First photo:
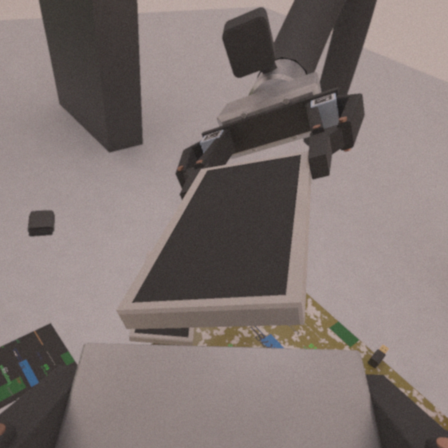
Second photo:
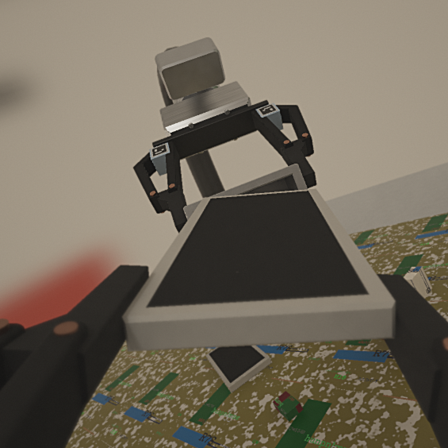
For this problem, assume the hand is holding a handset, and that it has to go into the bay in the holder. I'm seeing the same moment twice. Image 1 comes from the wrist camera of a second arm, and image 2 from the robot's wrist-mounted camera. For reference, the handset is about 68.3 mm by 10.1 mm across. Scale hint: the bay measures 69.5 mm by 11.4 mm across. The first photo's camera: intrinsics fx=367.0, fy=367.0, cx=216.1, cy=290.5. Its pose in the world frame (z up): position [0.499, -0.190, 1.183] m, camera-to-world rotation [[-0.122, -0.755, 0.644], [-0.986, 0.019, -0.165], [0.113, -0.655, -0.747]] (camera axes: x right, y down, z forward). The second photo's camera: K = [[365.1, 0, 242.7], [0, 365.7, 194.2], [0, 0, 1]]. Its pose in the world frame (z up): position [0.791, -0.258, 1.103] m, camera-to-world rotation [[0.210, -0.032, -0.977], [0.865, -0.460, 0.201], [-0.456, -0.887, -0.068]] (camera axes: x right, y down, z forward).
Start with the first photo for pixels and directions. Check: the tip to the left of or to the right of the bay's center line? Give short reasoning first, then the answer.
Tip at (203, 319), bay at (220, 363)
Gap along the axis ≈ 18.0 mm
Pushed straight in, it lands at (200, 366)
Its miss has a component of 19.6 px left
Scale that way ≈ 3.13 px/mm
Offset = 19.6 / 3.13 = 6.3 mm
So: Left
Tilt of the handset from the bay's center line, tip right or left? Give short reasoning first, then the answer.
Tip at (203, 319)
50 mm back along its center line: (229, 242)
If it were straight, that would be at (209, 221)
The difference has a component of 21.1 px right
At about 2.26 px/mm, that's 21.1 / 2.26 = 9.3 mm
Its rear end leans asin(9.3 / 50) = 11° that way, so its tip points left
So: Left
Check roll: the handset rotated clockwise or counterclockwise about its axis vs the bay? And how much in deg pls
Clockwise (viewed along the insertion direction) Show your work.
Across its tip, its midline runs from (122, 321) to (299, 316)
Matched to the bay, that would run from (115, 304) to (298, 335)
So it's rolled about 16° clockwise
So: Clockwise, 16°
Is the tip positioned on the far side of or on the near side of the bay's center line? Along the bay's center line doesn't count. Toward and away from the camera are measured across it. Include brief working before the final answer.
Tip at (203, 319), bay at (220, 363)
Gap along the axis ≈ 18.0 mm
Pushed straight in, it lands at (200, 366)
Its miss has a component of 3.8 px to the far side
Scale that way ≈ 1.37 px/mm
Offset = 3.8 / 1.37 = 2.8 mm
So: Far side
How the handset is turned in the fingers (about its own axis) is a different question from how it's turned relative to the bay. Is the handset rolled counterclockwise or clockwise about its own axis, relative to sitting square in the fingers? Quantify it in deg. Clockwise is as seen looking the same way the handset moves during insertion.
Counterclockwise, 6°
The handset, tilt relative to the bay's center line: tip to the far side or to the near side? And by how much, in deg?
Near side, 12°
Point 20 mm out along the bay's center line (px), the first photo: (222, 311)
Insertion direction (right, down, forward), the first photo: [-0.03, 0.80, -0.60]
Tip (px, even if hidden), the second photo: (259, 200)
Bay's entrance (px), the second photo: (246, 201)
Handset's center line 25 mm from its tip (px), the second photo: (259, 211)
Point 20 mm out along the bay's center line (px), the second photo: (248, 200)
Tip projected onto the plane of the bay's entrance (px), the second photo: (257, 201)
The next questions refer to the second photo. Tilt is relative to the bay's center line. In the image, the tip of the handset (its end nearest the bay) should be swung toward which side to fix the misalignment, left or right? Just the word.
left
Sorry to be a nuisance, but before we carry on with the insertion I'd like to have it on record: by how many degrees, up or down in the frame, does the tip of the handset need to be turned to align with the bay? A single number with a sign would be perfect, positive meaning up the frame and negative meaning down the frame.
-15°
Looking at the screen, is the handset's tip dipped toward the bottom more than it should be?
No
